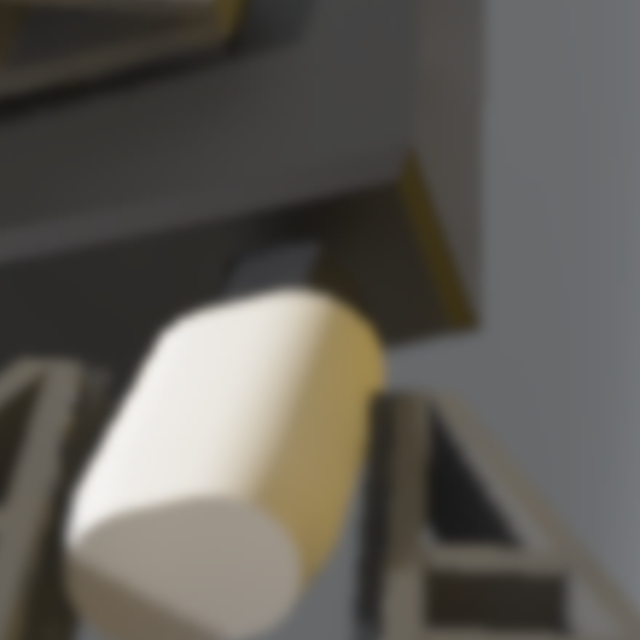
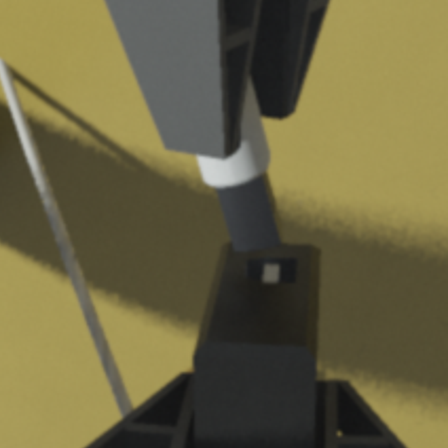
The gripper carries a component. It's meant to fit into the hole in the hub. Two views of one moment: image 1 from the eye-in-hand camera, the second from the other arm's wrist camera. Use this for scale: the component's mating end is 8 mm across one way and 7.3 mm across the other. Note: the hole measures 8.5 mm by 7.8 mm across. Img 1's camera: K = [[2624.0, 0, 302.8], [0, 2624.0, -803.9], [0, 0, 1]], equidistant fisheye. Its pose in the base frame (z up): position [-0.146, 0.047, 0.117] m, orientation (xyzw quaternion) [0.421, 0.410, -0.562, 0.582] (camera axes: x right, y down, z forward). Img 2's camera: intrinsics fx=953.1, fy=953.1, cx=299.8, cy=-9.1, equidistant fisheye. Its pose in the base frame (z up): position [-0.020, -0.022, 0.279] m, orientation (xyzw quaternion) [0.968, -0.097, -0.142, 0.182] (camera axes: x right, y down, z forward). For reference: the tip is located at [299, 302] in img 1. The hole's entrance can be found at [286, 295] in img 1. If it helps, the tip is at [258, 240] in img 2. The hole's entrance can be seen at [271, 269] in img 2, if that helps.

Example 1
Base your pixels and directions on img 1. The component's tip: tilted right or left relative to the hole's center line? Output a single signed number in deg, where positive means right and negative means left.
6
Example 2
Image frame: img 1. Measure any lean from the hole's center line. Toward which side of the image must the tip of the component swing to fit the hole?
Left
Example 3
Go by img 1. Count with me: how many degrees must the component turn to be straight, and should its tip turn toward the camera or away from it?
14 degrees, toward the camera.
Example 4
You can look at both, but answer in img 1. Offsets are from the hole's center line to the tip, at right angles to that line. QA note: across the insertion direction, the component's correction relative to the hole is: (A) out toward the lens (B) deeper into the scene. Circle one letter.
B
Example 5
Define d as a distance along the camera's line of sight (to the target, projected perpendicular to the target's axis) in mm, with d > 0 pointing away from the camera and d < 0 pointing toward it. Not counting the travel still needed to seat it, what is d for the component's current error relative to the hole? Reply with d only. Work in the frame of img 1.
-2.6
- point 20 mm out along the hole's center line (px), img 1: [262, 489]
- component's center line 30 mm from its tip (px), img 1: [213, 502]
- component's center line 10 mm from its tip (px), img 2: [241, 180]
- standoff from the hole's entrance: 4.0 mm
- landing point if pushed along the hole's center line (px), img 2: [258, 263]
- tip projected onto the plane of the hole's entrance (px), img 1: [303, 266]
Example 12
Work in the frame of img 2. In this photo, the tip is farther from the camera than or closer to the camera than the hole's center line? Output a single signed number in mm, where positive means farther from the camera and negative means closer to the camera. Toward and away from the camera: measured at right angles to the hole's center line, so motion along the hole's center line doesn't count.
1.9
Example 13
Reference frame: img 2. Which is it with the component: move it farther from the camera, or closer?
Move it closer to the camera, 1.9 mm.
